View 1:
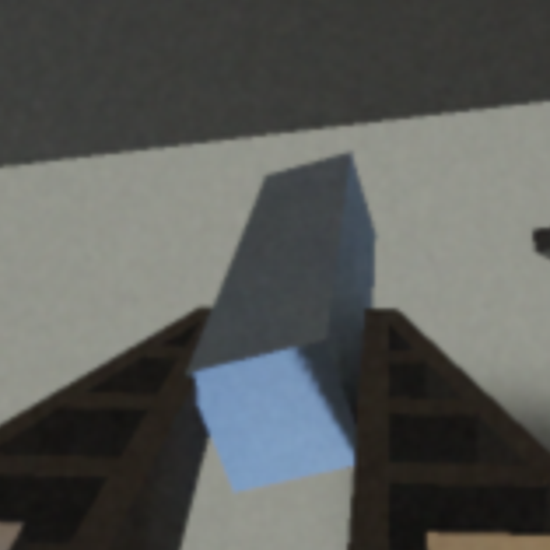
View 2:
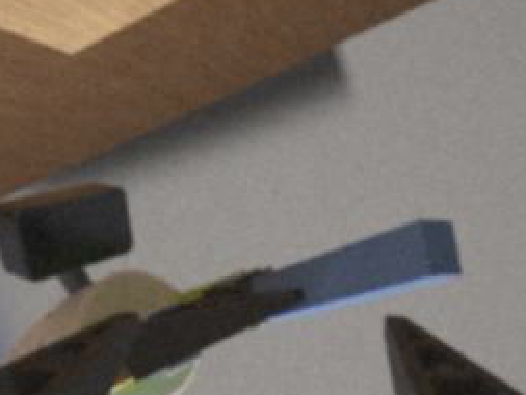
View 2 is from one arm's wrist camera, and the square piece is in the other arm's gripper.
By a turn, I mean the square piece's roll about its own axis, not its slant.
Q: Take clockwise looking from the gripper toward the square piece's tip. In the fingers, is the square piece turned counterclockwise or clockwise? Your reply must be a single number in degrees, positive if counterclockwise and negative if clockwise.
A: 16

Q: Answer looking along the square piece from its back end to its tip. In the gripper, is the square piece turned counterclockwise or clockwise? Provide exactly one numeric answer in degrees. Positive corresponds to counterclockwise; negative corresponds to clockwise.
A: 16

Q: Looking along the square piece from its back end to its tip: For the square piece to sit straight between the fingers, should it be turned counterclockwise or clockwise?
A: Clockwise
